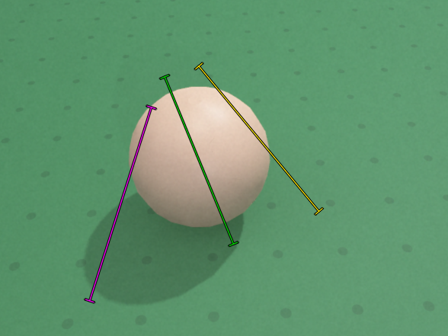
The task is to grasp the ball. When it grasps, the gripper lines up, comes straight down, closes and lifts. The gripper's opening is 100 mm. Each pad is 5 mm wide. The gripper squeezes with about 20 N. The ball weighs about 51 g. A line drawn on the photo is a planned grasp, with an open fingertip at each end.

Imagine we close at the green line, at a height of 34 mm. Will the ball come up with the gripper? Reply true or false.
true
